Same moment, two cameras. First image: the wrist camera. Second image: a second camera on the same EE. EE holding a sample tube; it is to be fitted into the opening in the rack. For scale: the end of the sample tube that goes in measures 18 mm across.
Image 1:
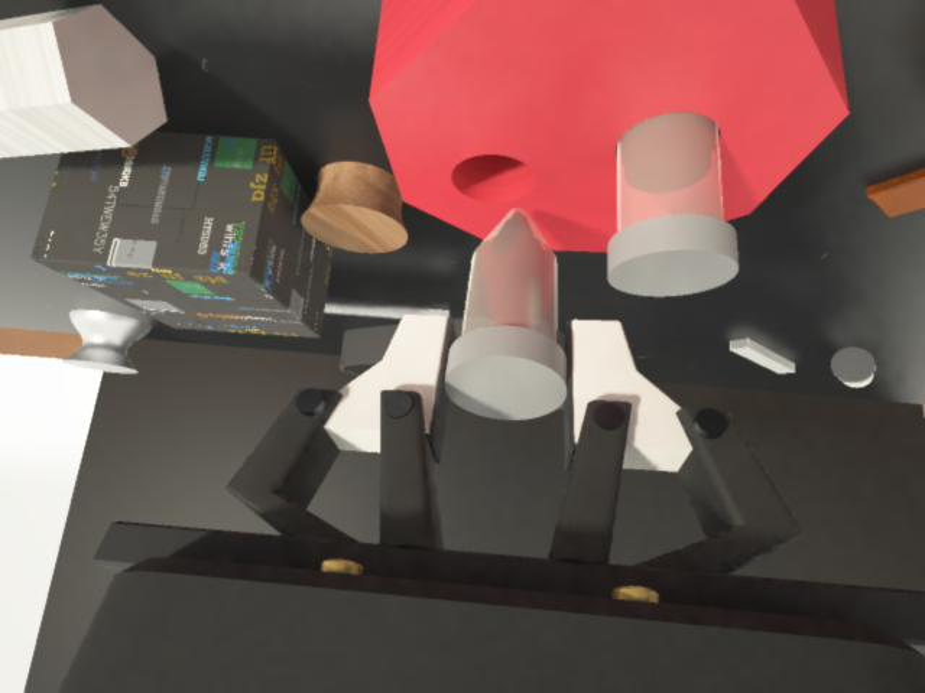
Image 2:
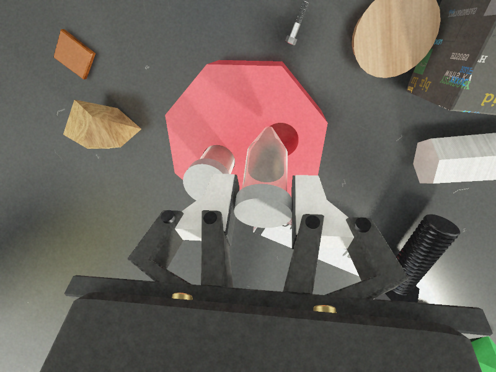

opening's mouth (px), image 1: x=493, y=180
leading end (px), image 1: x=517, y=216
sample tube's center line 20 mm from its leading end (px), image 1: x=513, y=278
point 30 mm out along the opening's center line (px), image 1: x=485, y=309
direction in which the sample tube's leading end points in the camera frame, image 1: [0.10, -0.81, 0.58]
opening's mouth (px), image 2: x=280, y=140
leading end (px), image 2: x=268, y=129
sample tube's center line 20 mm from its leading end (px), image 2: x=266, y=160
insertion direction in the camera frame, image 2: [0.13, -0.52, 0.84]
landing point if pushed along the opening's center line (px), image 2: x=269, y=126
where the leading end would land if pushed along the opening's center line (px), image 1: x=518, y=197

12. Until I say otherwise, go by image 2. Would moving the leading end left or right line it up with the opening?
right

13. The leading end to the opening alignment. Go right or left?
right

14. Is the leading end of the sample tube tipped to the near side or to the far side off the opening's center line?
near side

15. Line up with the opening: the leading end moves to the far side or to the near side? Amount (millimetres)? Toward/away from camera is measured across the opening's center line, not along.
far side, 6.7 mm

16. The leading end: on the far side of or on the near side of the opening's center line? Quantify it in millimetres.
near side, 6.7 mm

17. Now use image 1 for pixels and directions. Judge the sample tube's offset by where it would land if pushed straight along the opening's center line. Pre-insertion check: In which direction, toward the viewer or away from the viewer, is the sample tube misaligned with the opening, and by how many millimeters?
Away from the viewer, 6.8 mm

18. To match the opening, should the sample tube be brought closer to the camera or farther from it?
Closer
